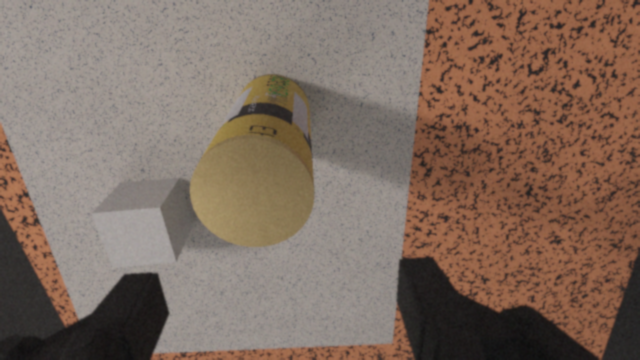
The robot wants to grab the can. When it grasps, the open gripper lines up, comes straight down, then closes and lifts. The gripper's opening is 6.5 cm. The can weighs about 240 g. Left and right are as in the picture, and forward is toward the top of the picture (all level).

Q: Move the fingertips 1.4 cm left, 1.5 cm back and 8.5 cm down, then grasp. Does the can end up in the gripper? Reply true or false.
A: true

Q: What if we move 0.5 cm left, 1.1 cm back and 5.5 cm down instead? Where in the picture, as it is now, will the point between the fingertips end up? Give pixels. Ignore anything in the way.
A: (278, 216)

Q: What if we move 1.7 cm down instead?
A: (284, 250)
